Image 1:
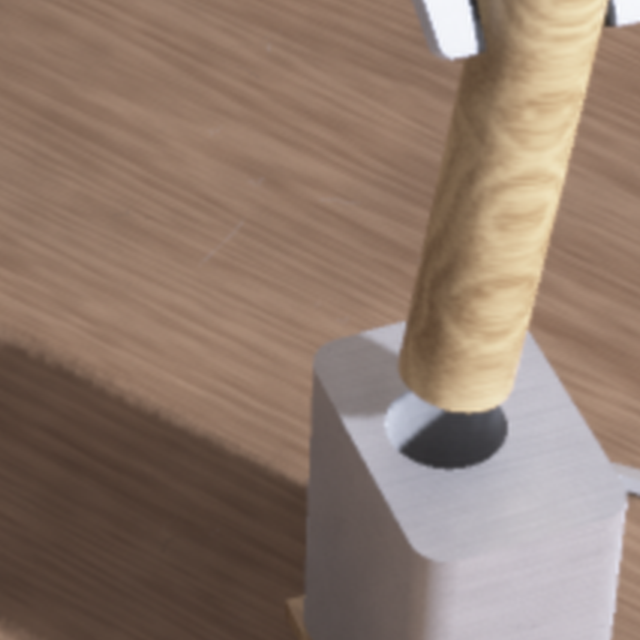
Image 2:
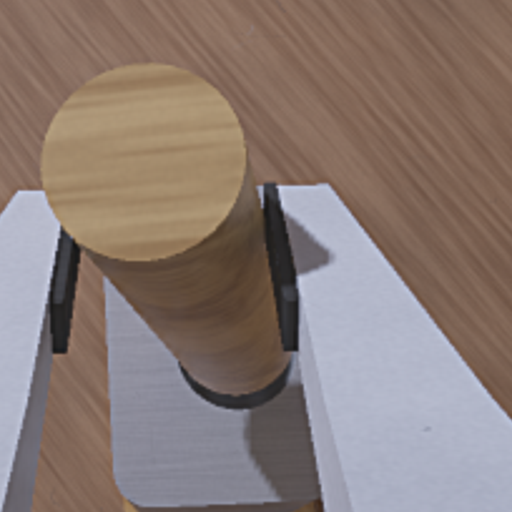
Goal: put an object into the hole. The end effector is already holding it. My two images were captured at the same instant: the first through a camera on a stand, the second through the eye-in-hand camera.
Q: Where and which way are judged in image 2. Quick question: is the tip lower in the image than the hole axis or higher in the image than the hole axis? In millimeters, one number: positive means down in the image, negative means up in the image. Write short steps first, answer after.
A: Tip at (234, 334), hole at (236, 349)
Gap along the axis ≈ 14.4 mm
Pushed straight in, it lands at (231, 347)
Its miss has a component of 2.5 px up in the image
Scale that way ≈ 5.11 px/mm
Offset = 2.5 / 5.11 = 0.5 mm
So: -0.5
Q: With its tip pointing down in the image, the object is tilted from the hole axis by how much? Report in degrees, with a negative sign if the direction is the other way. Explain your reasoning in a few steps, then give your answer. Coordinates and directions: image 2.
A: Tip at (234, 334)
50 mm back along its center line: (203, 276)
If it were straight, that would be at (246, 277)
The difference has a component of 1.4 px up in the image
At about 6.61 px/mm, that's 1.4 / 6.61 = 0.2 mm
Its upper end leans asin(0.2 / 50) = 0° that way
So: 0
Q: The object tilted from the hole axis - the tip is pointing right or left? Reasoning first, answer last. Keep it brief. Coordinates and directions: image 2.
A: Tip at (234, 334)
50 mm back along its center line: (203, 276)
If it were straight, that would be at (246, 277)
The difference has a component of 42.8 px left
At about 6.77 px/mm, that's 42.8 / 6.77 = 6.3 mm
Its upper end leans asin(6.3 / 50) = 7° that way, so its tip points right
So: right
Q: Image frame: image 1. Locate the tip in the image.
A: (455, 371)
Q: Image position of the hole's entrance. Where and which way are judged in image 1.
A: (446, 425)
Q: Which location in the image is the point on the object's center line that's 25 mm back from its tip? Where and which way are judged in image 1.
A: (479, 271)
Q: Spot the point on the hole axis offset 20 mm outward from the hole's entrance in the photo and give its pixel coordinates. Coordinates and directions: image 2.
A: (240, 331)
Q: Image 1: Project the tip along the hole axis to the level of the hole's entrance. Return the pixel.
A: (452, 426)
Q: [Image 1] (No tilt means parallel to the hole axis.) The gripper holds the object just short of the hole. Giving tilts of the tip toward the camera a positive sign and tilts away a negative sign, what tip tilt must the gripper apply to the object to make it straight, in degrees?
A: -3°
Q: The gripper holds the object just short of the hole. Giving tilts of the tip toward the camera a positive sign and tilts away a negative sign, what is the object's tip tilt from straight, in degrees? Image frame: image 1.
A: +3°
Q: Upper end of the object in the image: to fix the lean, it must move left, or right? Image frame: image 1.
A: left
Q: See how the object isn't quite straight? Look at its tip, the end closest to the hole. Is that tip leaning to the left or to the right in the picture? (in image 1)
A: Left
